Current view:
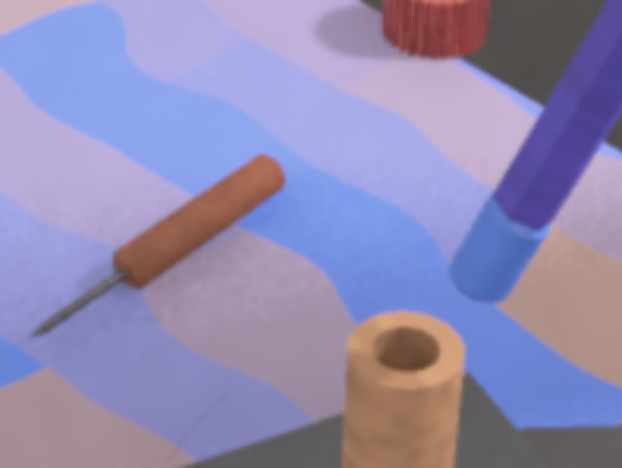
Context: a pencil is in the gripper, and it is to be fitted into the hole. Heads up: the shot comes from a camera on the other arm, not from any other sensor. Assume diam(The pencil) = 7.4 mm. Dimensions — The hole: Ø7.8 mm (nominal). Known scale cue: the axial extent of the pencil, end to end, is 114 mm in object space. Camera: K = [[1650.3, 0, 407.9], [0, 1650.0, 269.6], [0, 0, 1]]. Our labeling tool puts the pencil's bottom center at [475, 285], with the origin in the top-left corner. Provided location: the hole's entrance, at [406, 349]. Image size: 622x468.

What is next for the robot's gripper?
Swing the pencil's back end 21.2° to the left, pivoting on its bottom. Move the pencil 7.0 mm to the left and 0.6 mm further from the camera. Then guide it straight in.
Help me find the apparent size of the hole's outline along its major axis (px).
69 px
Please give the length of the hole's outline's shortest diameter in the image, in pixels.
45 px
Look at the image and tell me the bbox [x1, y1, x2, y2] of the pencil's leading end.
[453, 268, 497, 302]
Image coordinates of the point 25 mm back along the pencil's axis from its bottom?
[584, 108]
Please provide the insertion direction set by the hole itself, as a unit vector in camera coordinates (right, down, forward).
[-0.06, 0.78, 0.62]
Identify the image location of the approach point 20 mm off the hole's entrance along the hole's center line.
[416, 206]
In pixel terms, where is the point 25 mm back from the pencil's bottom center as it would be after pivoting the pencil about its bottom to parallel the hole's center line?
[495, 89]
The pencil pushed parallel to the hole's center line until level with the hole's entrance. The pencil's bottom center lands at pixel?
[467, 358]
